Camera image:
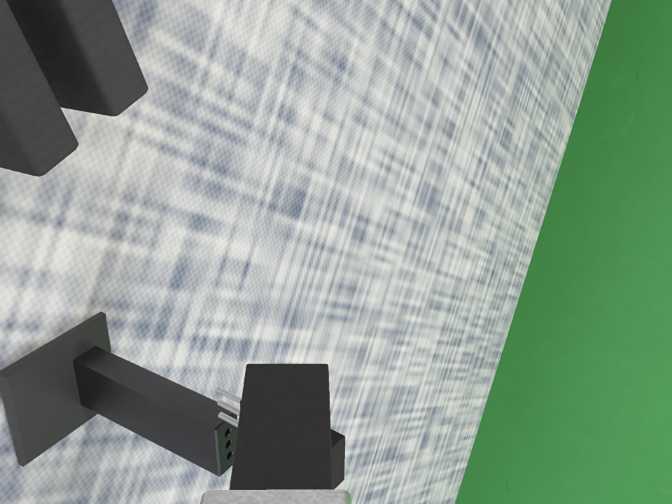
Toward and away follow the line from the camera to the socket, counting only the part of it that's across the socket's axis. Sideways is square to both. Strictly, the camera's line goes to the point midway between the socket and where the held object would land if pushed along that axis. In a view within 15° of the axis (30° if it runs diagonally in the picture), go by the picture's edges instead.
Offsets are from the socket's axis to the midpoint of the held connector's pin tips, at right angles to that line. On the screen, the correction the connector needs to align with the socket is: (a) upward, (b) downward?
(b) downward
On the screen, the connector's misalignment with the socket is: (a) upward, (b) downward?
(a) upward
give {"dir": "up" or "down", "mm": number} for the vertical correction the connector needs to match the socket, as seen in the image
{"dir": "down", "mm": 7.5}
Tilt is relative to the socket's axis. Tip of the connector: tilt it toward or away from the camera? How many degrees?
Toward, 2°
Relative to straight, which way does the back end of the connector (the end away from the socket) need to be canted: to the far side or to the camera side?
Far side
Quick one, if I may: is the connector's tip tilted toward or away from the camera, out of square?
Away
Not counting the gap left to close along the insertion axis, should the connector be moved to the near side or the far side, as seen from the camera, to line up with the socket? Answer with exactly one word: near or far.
far
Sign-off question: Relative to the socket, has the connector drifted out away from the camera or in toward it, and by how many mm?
In toward the camera, 12.0 mm
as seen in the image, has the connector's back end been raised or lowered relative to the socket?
it's been lowered.
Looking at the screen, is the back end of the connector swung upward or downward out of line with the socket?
downward
